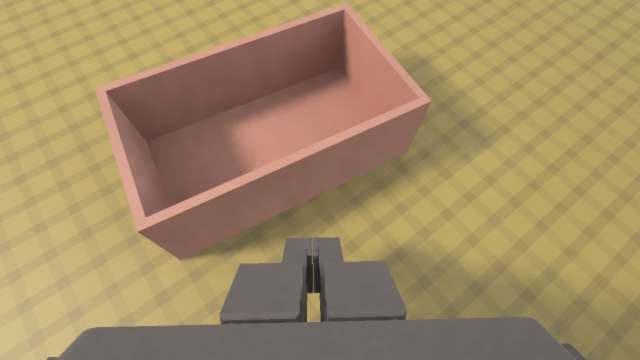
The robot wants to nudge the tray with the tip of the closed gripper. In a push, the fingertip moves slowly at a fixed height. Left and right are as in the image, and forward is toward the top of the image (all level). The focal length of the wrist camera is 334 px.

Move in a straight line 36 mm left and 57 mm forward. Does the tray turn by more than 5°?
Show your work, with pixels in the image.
The push goes from (312, 255) to (236, 134).
In the image, it goes mostly up.
The center of mass is at (270, 130). Projected to the push's height, it's at (266, 111).
The push's line passes left of the center of mass.
Pushing up, left of the center of mass, turns it clockwise.
Answer: Yes

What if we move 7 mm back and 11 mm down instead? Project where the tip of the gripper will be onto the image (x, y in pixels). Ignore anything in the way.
(312, 279)

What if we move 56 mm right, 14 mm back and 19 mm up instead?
(486, 283)

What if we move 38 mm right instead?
(410, 255)

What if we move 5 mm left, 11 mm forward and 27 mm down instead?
(303, 246)

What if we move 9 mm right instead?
(336, 255)
